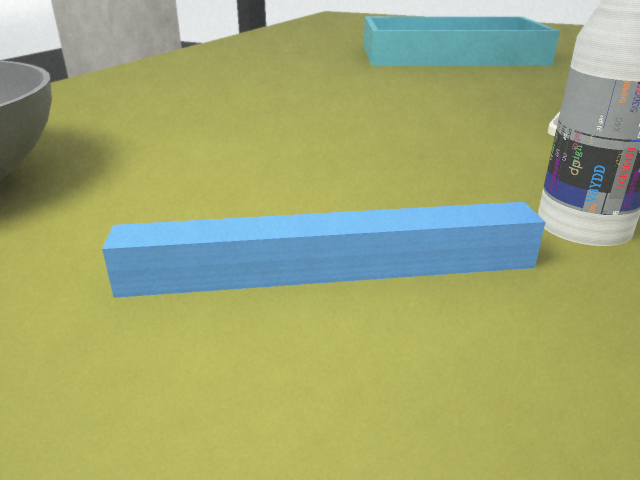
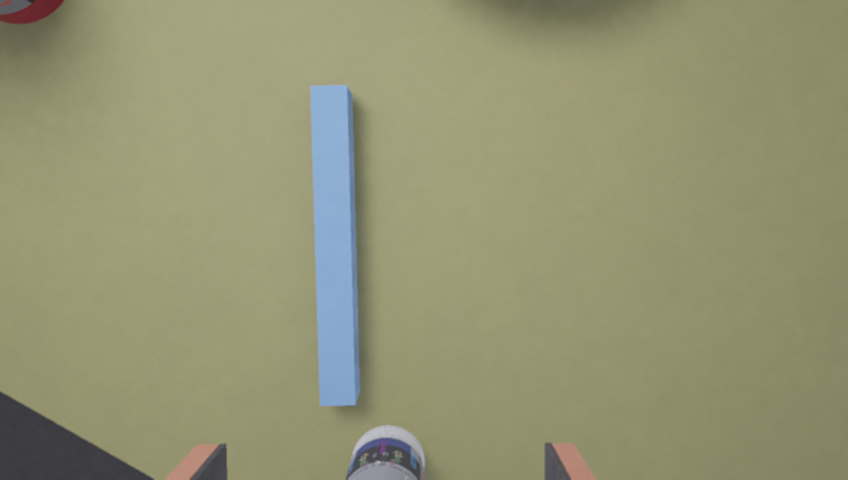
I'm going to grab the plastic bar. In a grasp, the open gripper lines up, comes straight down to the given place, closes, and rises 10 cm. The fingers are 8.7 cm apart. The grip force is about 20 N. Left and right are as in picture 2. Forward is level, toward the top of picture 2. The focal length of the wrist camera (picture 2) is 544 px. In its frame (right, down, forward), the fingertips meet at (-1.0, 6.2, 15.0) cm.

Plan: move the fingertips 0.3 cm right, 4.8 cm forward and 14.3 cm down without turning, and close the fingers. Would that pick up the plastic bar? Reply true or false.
false

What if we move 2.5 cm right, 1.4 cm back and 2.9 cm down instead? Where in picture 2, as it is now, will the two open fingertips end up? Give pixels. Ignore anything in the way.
(337, 465) and (600, 464)

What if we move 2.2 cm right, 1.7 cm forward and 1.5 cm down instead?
(316, 387) and (605, 386)

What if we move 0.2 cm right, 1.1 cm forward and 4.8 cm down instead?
(280, 371) and (520, 370)
